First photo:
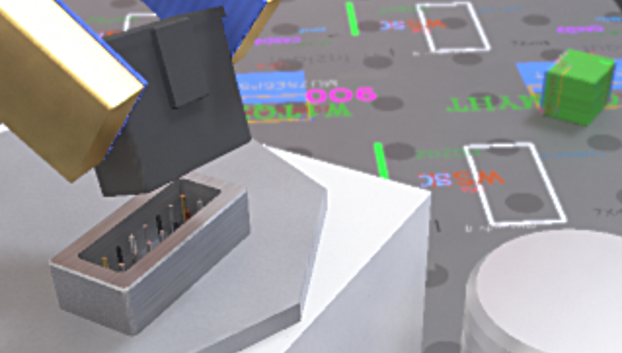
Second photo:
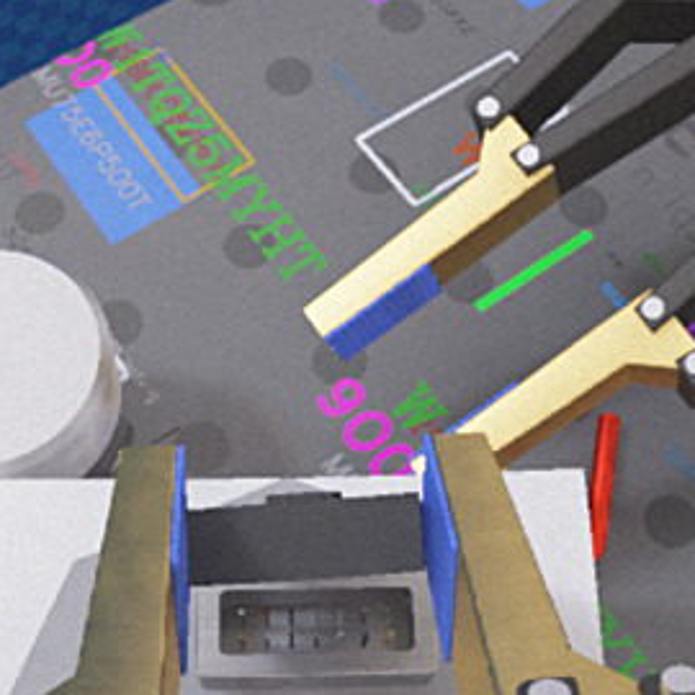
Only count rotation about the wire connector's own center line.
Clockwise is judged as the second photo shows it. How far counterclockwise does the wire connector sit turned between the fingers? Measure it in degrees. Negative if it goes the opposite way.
2

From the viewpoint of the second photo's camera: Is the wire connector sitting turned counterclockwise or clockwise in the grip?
Counterclockwise

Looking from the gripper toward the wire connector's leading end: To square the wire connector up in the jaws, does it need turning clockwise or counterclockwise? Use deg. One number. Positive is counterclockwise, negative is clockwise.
-2
